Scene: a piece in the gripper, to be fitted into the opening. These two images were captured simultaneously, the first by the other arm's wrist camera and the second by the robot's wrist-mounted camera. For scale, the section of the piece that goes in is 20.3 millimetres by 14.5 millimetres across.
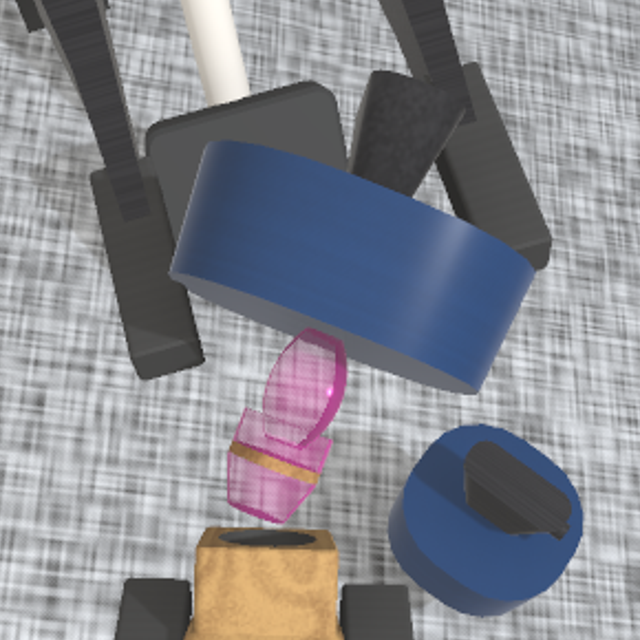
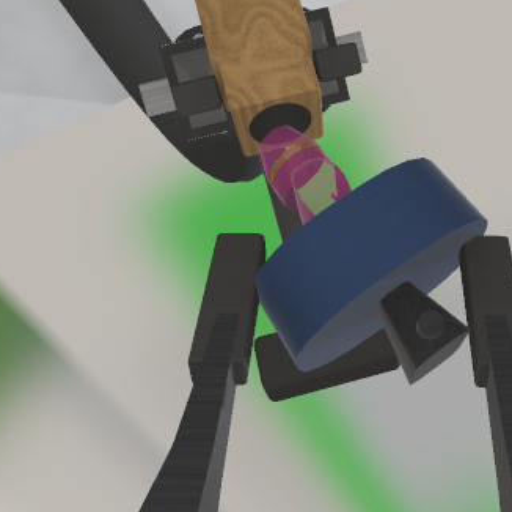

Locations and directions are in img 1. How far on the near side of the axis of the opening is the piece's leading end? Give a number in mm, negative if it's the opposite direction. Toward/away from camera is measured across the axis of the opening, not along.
0.1
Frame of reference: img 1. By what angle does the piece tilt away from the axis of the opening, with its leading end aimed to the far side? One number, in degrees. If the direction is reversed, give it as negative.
0
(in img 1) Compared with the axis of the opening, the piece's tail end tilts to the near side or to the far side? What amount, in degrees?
0 deg
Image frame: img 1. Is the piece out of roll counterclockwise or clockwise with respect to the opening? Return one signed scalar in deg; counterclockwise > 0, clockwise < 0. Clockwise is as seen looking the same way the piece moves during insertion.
1
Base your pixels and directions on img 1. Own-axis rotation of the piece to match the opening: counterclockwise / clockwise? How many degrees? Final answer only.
clockwise, 1 deg
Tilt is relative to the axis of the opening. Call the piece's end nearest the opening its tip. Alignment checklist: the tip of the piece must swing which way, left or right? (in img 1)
right
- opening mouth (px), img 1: (267,537)
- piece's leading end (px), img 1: (255,512)
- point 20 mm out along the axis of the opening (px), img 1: (270,408)
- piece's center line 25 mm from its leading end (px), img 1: (313,359)
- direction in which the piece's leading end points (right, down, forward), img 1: [-0.36, 0.92, 0.14]
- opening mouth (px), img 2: (280,124)
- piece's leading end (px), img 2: (276,141)
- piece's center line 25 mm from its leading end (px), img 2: (336,222)
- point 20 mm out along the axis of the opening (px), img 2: (301,200)
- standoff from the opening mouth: 3.9 mm
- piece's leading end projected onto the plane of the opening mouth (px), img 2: (272,127)
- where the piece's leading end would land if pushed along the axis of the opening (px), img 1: (254,537)
